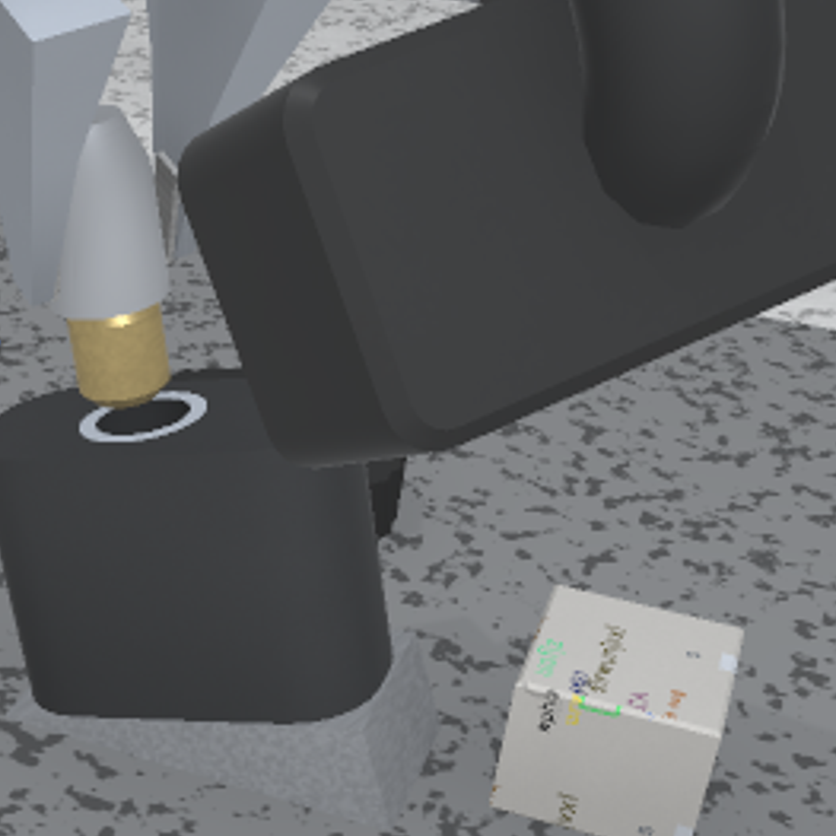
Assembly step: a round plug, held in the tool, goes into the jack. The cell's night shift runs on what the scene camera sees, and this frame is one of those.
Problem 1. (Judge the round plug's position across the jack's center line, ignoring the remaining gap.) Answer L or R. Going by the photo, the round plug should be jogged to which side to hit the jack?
R

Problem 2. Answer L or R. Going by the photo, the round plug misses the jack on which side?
L

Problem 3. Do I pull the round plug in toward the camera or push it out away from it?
Pull it in toward the camera, 4 mm.

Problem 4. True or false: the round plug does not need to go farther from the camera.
True

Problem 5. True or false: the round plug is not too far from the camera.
False

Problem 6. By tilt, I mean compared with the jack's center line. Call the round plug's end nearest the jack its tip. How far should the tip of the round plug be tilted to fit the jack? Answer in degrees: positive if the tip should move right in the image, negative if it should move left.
+2°

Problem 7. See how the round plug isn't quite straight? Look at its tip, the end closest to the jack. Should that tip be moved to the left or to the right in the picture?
Right

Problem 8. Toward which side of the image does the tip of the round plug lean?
Left

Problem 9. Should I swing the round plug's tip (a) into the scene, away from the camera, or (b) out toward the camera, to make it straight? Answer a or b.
b

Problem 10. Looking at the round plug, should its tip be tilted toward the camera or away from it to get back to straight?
toward
